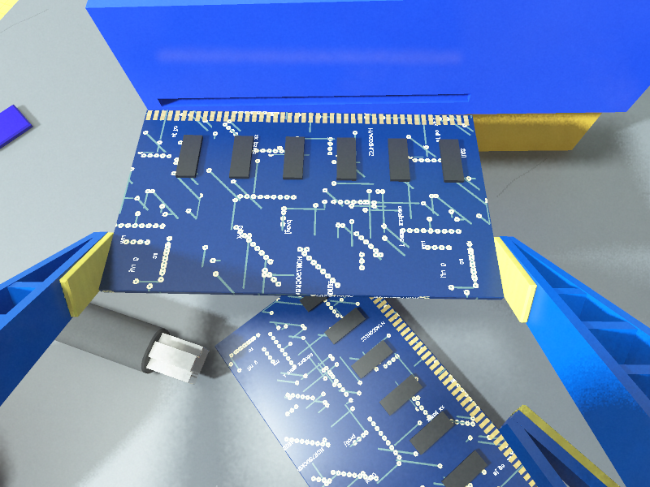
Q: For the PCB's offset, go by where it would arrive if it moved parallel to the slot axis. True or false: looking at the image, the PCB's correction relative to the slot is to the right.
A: True
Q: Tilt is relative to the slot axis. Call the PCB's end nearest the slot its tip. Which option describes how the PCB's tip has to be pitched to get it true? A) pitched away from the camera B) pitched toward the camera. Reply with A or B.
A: B
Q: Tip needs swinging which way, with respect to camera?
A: Toward the camera.
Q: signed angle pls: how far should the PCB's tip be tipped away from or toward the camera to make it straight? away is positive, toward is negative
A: -5°
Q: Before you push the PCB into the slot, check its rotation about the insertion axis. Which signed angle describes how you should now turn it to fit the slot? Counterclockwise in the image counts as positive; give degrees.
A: +2°
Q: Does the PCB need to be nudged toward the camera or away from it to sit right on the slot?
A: Away from it
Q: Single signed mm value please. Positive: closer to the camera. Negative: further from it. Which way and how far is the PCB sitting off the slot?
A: 5
